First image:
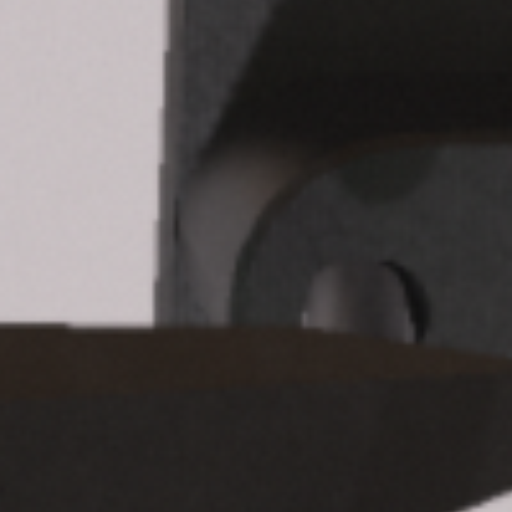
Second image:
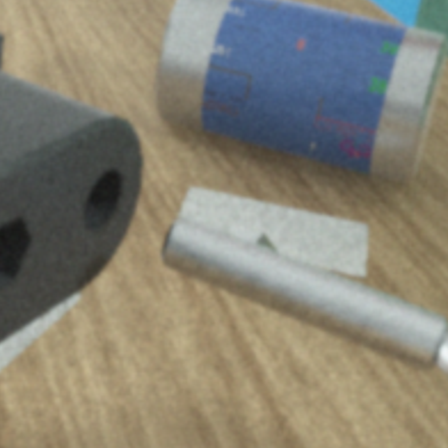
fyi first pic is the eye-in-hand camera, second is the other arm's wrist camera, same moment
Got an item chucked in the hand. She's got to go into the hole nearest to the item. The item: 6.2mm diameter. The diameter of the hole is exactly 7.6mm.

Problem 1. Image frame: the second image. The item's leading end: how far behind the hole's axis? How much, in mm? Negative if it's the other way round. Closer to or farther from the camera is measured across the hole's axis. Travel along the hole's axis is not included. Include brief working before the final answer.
The second image: leading end at (169, 239), hole at (103, 199)
The first image: leading end at (355, 306), hole at (372, 317)
Let g be the gap along the axis, d the offset away from the second image's camera, and s the offset downward in the second image
s ≈ 1.0 mm
In the second image it looks 8.6 mm out along the axis: 0.89 g + 0.46 d = 8.6
In the first image it looks -1.2 mm out along the axis: 0.34 g - 0.89 d - 0.32 s = -1.2
Solving: g = 7.6 mm, d = 3.9 mm
Answer: +3.9
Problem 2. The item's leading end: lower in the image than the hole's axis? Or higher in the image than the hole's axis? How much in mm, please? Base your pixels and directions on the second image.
Lower, 1.0 mm
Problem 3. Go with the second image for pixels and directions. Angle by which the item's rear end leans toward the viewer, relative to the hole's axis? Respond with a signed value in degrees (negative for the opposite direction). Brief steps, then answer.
If it were straight, the item would be seen about 66° from end-on
It's seen about 78° from end-on
Its rear end leans 78 - 66 = 12° away from the viewer, so its leading end points toward the viewer
Answer: -12
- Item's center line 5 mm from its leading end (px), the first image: (356, 322)
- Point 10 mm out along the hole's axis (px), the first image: (406, 360)
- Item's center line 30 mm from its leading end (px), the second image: (434, 344)
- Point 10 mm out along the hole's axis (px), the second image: (178, 232)
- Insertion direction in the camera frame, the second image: [-0.79, -0.31, 0.53]
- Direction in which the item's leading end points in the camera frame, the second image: [-0.88, -0.32, 0.34]
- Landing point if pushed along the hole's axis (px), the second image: (114, 214)
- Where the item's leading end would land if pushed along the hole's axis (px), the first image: (331, 275)
